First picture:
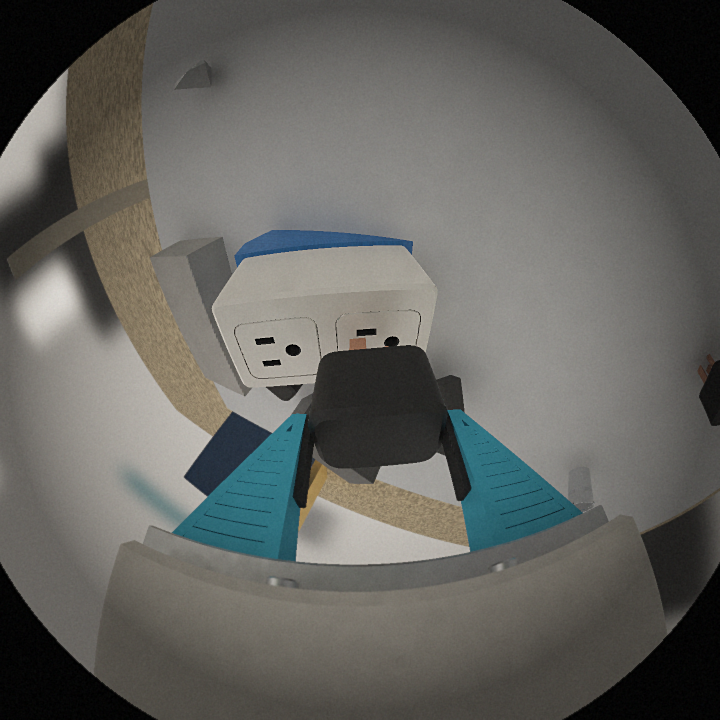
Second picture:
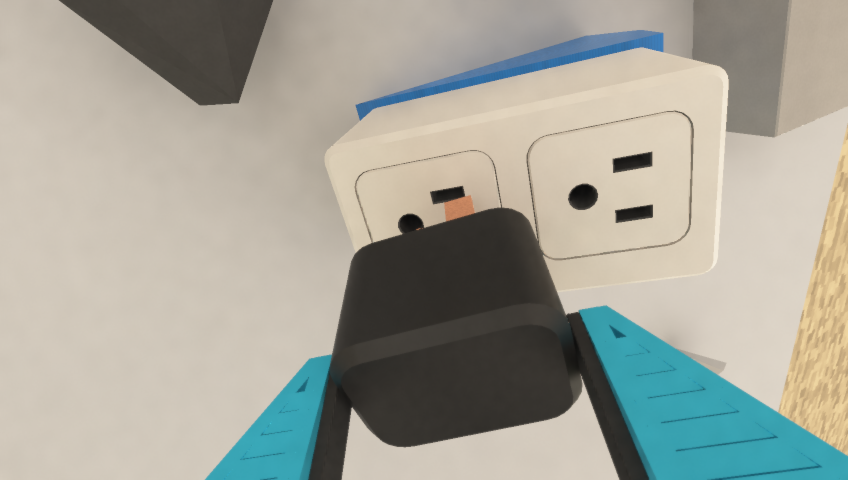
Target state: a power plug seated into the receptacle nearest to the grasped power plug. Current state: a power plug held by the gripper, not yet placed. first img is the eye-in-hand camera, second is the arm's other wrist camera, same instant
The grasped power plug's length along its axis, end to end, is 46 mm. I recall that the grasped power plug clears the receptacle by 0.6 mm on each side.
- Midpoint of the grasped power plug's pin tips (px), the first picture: (371, 351)
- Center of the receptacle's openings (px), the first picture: (378, 343)
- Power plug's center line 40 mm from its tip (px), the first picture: (378, 428)
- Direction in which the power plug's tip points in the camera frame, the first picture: [-0.01, -0.57, 0.82]
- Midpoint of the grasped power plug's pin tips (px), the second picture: (445, 228)
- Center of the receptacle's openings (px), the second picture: (433, 221)
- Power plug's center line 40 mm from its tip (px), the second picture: (457, 362)
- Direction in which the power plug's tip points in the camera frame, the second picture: [-0.01, -0.57, 0.82]
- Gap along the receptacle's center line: 5.0 mm
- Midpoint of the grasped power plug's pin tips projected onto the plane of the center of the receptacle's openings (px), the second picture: (446, 219)
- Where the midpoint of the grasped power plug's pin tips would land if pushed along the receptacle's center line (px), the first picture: (370, 343)
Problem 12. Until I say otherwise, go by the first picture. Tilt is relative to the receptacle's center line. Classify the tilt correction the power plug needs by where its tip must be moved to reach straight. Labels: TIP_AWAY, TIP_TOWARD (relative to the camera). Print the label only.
TIP_TOWARD
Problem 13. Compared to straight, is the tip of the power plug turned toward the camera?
No
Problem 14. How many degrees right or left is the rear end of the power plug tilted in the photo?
4° left.
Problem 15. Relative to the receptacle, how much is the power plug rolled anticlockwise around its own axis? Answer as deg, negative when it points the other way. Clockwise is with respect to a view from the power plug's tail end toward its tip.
5
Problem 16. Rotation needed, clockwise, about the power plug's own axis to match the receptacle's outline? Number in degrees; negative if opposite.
5
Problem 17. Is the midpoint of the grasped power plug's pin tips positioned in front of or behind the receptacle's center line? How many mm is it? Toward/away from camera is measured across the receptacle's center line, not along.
In front, 0.8 mm
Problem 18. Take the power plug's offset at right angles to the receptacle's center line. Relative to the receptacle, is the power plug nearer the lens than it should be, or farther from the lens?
Nearer
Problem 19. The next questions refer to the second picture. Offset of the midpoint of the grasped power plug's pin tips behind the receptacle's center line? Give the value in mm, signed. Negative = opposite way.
-1.3
